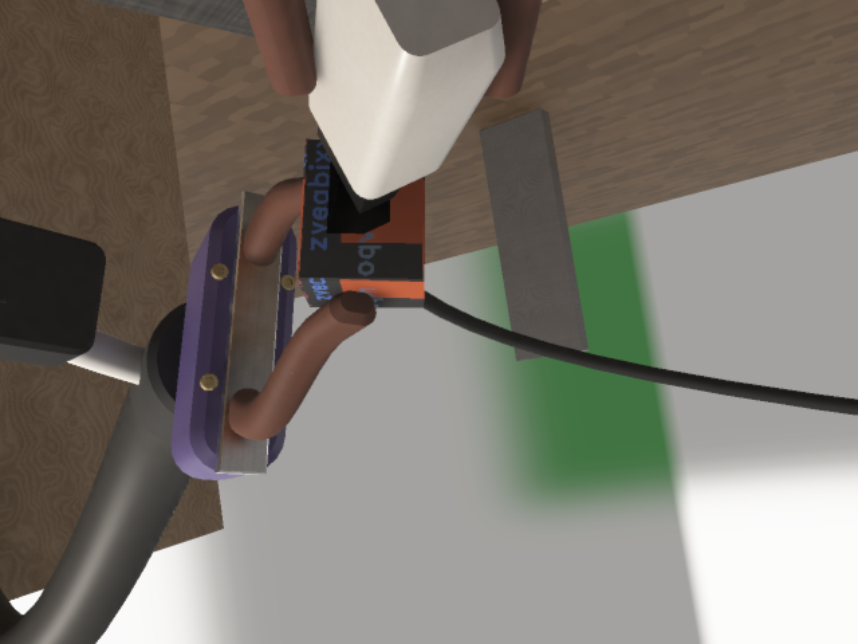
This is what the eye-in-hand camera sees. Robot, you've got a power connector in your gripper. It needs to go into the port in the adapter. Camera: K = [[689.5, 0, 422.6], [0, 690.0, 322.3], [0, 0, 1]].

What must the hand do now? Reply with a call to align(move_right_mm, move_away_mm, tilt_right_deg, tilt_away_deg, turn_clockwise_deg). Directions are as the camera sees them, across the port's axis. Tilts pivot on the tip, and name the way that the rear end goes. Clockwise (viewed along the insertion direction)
align(-2.2, -1.6, -10, 10, 30)
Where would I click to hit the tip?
(366, 161)
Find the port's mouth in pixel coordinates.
(359, 193)
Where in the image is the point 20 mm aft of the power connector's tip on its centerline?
(382, 111)
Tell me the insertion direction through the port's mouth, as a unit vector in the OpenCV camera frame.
[-0.01, 0.28, 0.96]
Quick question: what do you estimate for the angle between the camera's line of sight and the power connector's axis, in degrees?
22
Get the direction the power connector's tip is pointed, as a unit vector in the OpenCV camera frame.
[-0.20, 0.14, 0.97]
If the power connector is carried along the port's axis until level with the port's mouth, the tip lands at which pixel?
(369, 184)
